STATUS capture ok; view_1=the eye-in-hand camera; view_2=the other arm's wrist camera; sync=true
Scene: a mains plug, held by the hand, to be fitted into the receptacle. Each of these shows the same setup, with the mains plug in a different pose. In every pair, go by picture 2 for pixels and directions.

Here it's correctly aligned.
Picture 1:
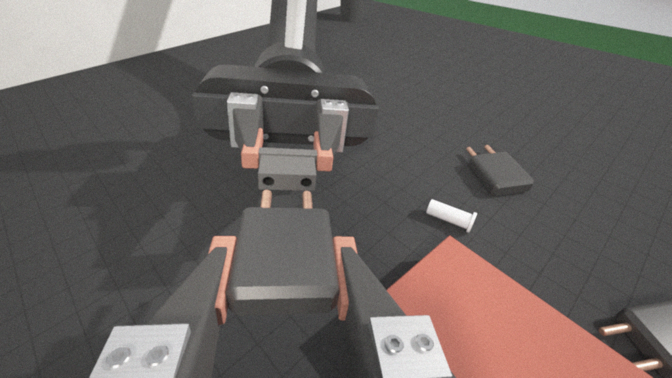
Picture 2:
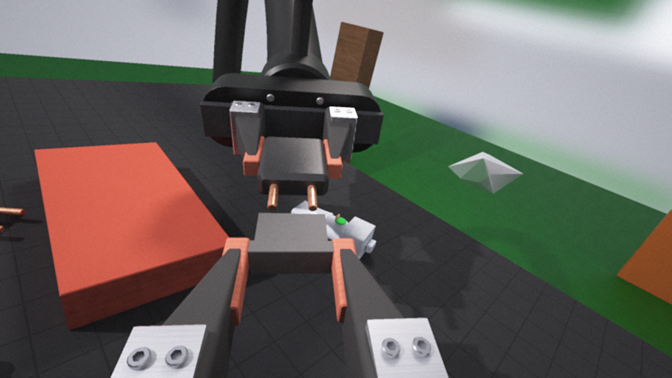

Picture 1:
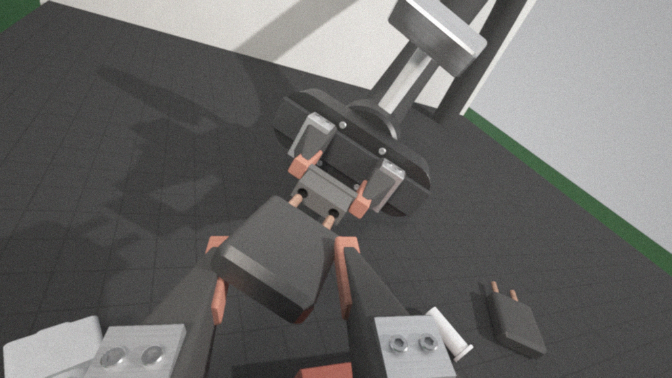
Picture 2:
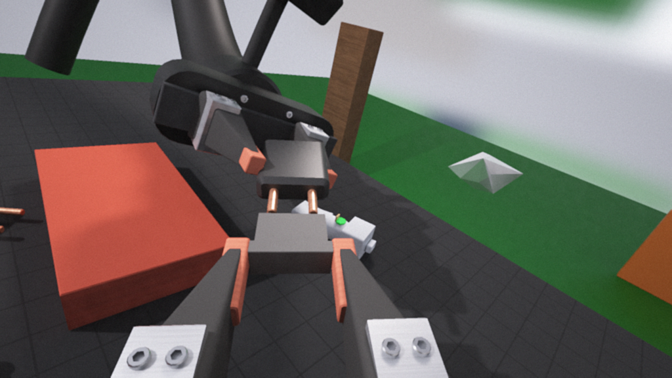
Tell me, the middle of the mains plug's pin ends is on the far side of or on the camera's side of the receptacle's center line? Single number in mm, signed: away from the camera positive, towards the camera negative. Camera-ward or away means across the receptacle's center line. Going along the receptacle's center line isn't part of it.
0
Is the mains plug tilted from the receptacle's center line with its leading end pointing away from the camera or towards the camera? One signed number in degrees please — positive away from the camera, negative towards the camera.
0
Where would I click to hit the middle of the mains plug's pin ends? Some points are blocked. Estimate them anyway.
(292, 213)
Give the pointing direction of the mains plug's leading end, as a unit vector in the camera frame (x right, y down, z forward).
[0.09, 0.58, -0.81]
